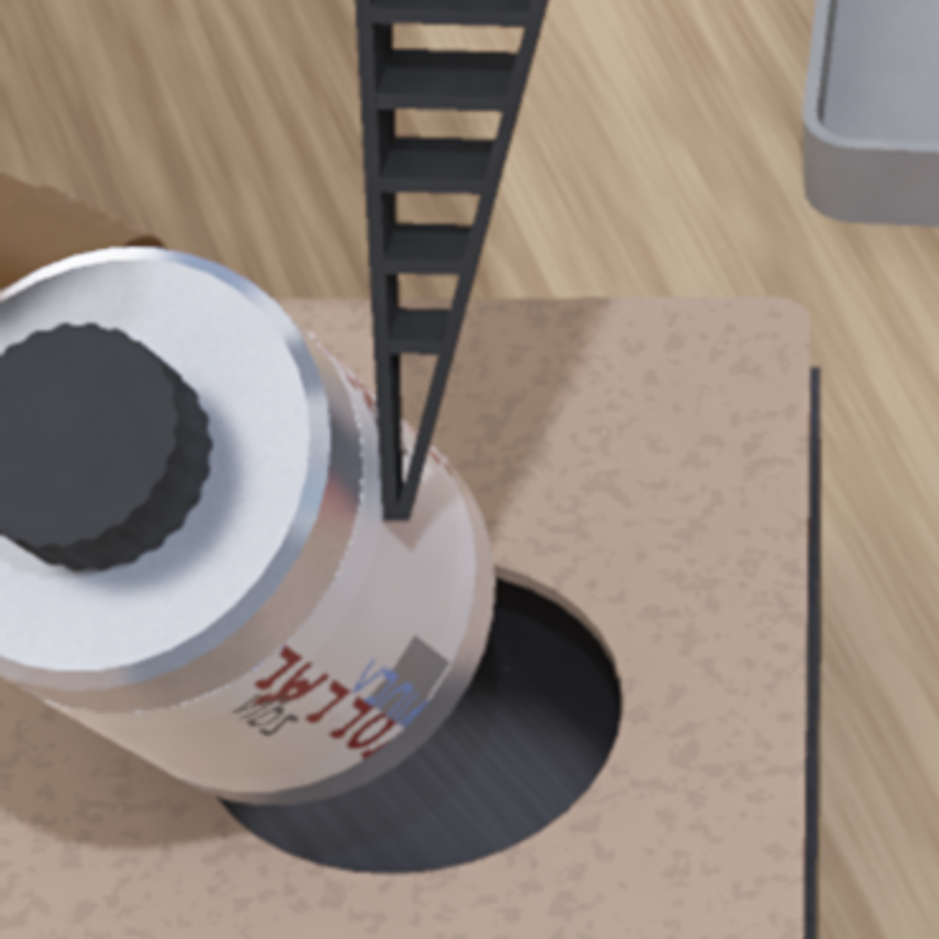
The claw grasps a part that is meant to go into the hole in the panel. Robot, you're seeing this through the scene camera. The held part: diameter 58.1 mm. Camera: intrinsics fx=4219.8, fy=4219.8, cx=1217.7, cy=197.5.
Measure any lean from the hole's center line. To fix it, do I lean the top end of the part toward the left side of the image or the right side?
Right side

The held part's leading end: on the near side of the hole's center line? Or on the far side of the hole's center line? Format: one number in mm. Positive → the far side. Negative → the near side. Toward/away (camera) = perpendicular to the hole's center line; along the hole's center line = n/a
4.0

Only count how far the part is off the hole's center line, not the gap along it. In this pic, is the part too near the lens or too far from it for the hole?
Too far

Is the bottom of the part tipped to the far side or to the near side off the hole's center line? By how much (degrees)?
Far side, 26°

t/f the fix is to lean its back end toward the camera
false

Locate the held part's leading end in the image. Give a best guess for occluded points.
(300, 606)

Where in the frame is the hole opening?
(410, 709)

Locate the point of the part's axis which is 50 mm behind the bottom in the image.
(169, 510)

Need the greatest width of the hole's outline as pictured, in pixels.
429 px

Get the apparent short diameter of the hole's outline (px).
312 px

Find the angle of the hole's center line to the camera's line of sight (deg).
42°

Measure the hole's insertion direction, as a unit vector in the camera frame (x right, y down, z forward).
[-0.06, 0.75, 0.66]

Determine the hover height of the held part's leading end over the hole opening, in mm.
20.5 mm

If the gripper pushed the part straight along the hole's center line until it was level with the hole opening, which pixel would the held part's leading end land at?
(312, 702)

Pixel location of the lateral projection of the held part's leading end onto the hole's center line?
(400, 613)
